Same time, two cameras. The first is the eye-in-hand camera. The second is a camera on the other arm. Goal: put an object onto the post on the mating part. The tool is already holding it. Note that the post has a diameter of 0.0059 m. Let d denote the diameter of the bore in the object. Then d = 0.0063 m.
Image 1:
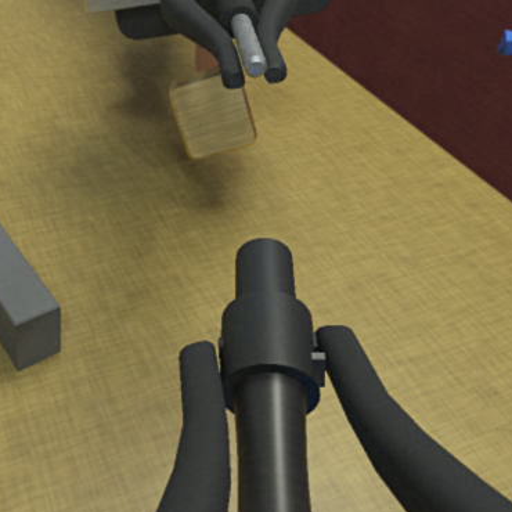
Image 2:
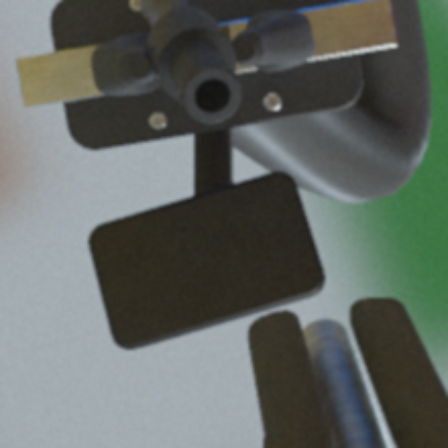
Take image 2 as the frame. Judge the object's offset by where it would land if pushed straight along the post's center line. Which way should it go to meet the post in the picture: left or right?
Right

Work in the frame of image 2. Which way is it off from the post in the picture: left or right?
Left

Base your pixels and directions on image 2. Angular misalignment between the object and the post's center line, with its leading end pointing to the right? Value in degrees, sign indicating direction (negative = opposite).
6.2

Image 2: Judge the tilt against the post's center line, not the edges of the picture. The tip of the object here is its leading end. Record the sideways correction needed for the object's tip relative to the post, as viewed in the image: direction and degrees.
Left, 6.2°

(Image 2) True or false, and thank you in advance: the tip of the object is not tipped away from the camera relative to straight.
False

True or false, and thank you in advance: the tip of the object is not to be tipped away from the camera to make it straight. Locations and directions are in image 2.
True

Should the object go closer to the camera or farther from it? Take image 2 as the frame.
Farther

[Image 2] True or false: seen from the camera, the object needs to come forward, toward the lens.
False
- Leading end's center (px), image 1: [263, 257]
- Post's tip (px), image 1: [256, 68]
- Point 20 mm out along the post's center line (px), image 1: [267, 103]
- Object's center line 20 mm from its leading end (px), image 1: [267, 347]
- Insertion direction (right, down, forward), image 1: [-0.02, -0.51, 0.86]
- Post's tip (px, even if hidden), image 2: [322, 337]
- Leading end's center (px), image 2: [212, 95]
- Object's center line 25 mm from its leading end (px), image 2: [188, 48]
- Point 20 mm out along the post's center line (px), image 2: [297, 255]
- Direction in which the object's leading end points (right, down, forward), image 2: [0.16, 0.33, -0.93]
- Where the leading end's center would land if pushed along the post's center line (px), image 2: [245, 263]
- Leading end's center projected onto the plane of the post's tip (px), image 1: [230, 110]

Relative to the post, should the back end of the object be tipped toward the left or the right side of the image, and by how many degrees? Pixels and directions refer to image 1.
Toward the right side, 7.4 degrees

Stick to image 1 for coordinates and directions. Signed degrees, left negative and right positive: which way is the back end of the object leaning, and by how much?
-7.4°

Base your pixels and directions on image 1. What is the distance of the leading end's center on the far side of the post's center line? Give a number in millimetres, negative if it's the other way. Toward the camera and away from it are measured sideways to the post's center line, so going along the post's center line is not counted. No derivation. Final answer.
9
